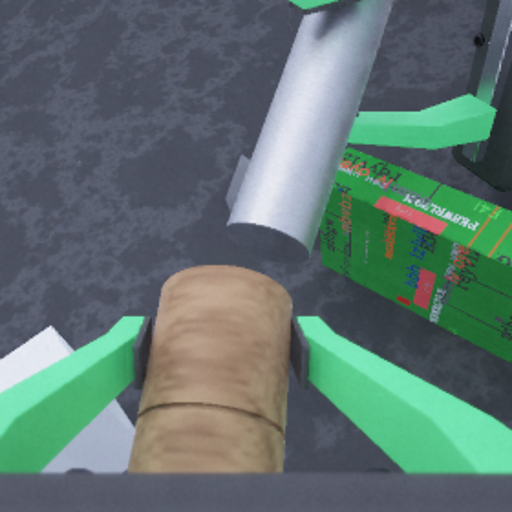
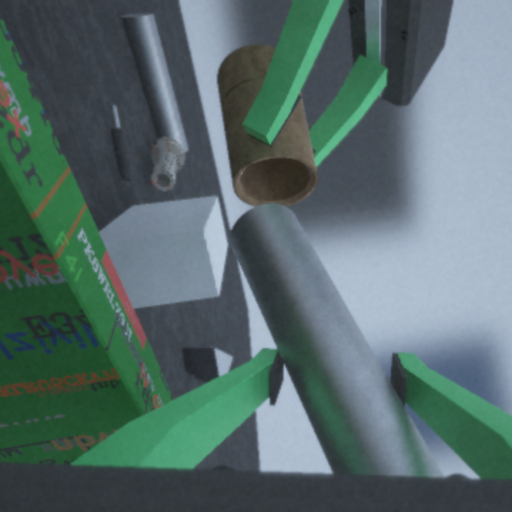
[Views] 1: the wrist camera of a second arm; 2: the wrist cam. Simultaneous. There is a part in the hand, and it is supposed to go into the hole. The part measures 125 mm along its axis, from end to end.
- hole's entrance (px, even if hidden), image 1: x=226, y=302
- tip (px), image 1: x=267, y=243
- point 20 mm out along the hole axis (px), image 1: x=232, y=248
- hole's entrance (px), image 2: x=276, y=184
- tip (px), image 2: x=264, y=232
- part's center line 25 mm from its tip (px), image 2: x=286, y=275
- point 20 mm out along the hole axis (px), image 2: x=283, y=223
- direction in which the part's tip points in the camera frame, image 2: [-0.41, -0.79, 0.46]
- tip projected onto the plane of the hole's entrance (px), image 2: x=254, y=174
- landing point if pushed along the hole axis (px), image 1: x=260, y=317
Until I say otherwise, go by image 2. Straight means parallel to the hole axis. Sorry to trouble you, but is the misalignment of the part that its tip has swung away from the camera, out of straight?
Yes
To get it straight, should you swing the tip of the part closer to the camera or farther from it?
closer
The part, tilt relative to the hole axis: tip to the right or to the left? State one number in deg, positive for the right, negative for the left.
-13
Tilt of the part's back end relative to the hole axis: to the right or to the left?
right
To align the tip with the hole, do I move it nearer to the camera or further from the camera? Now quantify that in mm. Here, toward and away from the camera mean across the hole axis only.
further, 9.4 mm
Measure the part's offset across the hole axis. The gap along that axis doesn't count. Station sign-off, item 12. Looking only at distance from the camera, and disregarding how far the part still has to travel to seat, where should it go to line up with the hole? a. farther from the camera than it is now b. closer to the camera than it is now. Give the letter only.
a
